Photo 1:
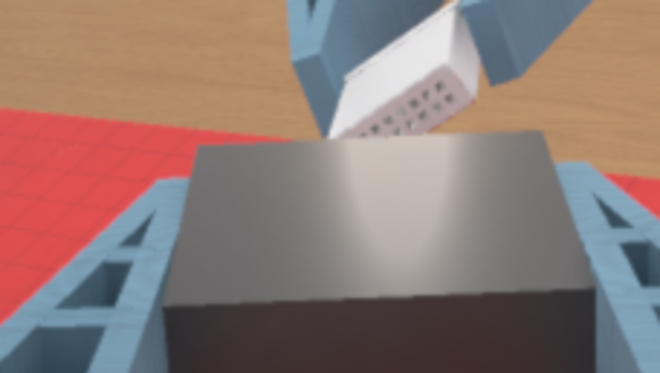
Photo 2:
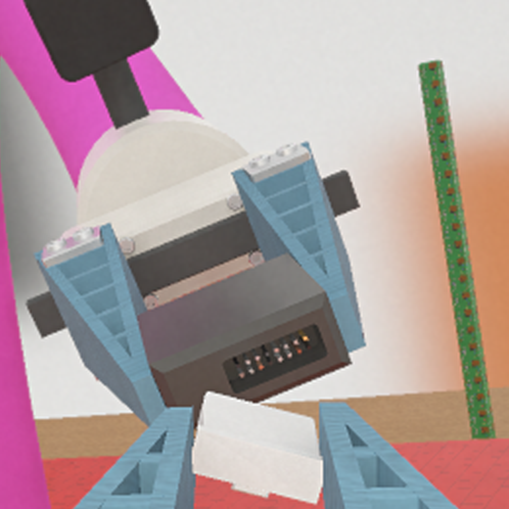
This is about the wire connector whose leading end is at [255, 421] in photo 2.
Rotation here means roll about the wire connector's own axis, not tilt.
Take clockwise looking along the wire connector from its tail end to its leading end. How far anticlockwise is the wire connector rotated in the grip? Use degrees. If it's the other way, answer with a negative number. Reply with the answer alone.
-17
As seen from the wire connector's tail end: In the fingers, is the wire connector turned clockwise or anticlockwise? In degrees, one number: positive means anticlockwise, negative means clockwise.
-17
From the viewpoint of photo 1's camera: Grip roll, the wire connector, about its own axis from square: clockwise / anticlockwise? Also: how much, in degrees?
17° anticlockwise
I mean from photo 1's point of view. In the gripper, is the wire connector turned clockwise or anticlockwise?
Anticlockwise
